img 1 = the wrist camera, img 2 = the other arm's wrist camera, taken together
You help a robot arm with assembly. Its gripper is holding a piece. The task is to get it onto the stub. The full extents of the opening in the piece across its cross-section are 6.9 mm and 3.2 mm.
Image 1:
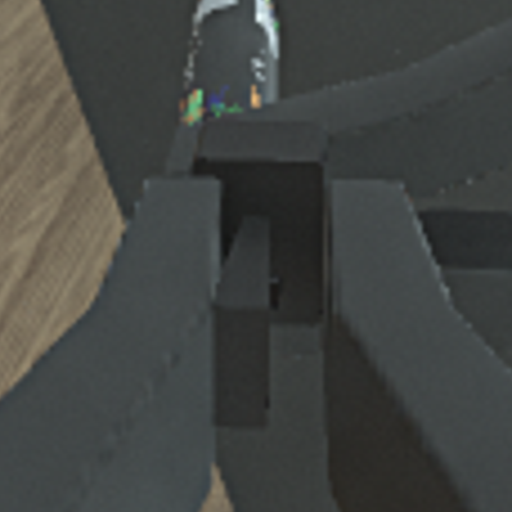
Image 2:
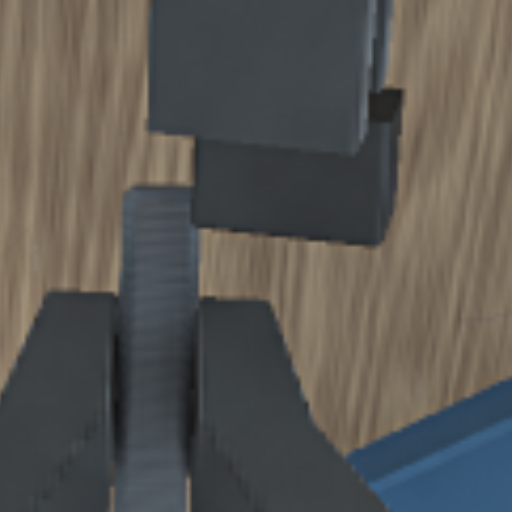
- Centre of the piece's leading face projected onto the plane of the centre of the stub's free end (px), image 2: [294, 223]
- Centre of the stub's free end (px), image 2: [163, 187]
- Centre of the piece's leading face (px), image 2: [294, 217]
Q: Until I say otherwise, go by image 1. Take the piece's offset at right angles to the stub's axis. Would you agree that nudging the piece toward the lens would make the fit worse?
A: Yes
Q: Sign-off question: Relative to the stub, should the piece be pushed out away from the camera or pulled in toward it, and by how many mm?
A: Out away from the camera, 11.6 mm
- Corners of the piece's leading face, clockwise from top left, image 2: [215, 188], [396, 206], [382, 249], [188, 228]
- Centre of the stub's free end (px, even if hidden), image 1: [213, 316]
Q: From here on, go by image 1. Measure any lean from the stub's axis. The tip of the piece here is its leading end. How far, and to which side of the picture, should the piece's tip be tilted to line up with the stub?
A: 3° to the left
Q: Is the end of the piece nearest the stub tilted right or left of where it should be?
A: right
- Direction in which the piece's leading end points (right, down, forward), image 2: [-0.01, 0.96, 0.27]
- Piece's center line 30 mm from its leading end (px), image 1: [239, 358]
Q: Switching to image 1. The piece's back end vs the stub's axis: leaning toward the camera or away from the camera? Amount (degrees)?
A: Away, 1°
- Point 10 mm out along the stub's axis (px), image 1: [209, 367]
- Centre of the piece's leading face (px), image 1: [263, 198]
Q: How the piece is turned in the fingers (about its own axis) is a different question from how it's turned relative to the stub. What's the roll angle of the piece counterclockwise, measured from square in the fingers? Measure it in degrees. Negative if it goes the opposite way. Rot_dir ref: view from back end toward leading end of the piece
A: 0
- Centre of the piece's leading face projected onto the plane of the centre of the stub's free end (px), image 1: [263, 196]
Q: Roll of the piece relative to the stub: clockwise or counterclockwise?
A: Clockwise
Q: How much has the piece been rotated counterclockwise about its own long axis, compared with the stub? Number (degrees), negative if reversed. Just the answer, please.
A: -15
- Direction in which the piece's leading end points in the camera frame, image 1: [0.12, -0.27, 0.96]
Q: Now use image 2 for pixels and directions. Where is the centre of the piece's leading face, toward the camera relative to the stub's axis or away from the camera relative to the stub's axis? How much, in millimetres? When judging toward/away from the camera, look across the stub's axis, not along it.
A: Toward, 6.2 mm
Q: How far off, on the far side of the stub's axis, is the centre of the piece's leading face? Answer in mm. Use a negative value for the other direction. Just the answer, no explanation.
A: -6.2
